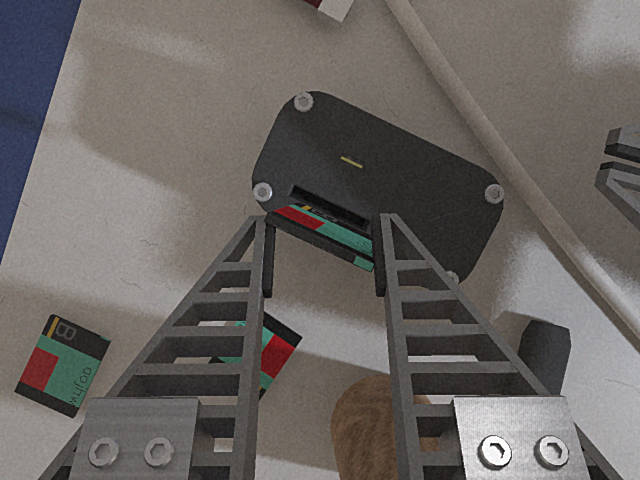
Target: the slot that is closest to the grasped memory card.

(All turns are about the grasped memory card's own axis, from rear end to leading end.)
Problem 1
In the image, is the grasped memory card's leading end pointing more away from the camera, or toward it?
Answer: Away

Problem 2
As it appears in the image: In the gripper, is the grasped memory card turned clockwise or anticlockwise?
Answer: Clockwise

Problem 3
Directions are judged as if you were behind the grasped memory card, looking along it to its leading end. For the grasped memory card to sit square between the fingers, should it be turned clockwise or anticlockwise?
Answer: Anticlockwise
